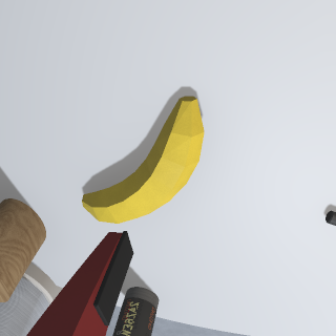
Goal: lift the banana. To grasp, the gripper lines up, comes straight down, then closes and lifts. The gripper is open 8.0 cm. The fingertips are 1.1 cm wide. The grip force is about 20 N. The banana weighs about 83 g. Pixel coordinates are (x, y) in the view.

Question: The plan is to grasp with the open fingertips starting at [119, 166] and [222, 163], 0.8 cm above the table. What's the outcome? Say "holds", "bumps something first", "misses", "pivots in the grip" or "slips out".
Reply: holds
